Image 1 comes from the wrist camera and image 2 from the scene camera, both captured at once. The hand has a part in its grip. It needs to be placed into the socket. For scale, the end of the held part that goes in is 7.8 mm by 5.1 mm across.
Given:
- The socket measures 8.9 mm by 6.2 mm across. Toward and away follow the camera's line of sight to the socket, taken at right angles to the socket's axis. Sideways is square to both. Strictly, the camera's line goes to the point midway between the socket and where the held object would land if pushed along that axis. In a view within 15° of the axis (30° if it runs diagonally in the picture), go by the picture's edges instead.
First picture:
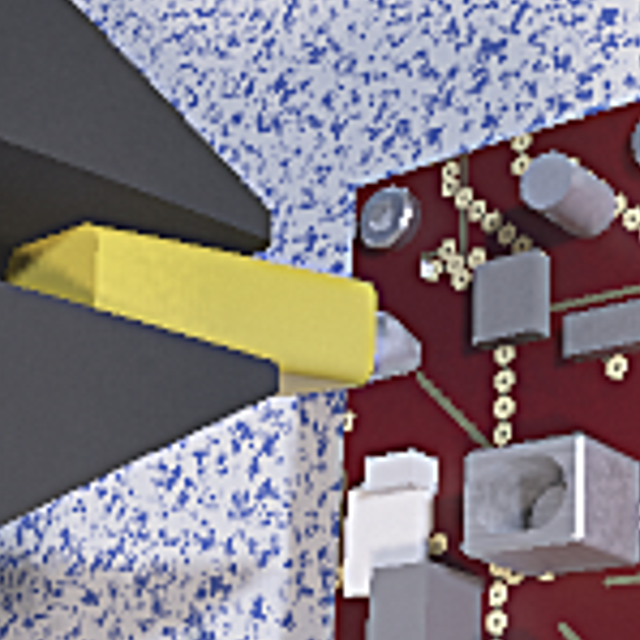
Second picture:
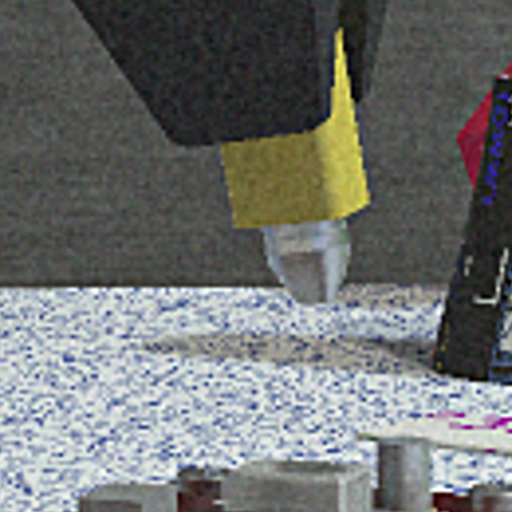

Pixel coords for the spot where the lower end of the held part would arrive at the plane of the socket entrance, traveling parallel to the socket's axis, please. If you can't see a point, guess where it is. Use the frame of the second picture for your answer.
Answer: (318, 454)

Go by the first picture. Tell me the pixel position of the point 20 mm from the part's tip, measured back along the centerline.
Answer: (184, 315)

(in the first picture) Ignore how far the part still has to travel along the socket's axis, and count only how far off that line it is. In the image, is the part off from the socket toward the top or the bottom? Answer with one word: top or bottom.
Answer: top

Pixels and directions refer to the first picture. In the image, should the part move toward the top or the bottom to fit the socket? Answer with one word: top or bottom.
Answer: bottom

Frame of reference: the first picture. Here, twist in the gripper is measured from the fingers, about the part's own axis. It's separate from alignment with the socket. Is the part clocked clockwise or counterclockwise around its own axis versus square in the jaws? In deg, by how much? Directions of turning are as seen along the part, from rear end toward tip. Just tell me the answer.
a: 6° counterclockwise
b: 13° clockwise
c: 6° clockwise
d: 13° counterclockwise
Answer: c

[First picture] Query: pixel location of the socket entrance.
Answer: (519, 494)

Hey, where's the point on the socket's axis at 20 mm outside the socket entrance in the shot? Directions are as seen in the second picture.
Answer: (296, 244)

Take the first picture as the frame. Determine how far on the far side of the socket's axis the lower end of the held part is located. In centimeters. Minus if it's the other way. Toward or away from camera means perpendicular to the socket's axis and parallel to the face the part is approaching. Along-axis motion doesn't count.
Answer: 0.4

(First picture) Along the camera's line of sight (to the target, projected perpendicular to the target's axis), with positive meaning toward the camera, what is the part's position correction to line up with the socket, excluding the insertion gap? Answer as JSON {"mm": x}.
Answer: {"mm": 4}

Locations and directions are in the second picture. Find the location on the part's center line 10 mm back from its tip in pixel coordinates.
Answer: (298, 193)

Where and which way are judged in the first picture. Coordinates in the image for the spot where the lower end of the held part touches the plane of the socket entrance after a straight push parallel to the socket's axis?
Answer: (514, 408)

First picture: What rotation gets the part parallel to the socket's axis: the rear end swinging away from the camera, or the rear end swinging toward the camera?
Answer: toward

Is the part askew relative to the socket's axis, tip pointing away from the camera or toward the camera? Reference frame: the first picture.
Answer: toward

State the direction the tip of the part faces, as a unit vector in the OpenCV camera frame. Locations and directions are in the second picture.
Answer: [0.19, 0.93, 0.30]

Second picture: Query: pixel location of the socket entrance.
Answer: (298, 468)

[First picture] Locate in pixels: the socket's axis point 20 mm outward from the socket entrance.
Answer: (355, 427)

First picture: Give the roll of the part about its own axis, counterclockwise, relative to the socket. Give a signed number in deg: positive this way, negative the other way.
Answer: -7

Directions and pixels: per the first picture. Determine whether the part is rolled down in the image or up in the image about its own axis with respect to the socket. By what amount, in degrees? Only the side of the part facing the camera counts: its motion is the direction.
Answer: 7° down

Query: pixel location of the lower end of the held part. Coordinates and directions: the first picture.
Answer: (404, 356)

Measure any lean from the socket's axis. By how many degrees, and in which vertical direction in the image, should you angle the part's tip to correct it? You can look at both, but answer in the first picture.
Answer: 10° down

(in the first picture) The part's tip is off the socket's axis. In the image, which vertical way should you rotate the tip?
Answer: Down

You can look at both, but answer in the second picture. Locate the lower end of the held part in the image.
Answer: (317, 301)

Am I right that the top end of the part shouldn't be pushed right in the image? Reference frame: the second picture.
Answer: No

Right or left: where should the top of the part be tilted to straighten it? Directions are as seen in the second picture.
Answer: right

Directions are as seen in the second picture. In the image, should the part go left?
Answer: Yes

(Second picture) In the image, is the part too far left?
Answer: No
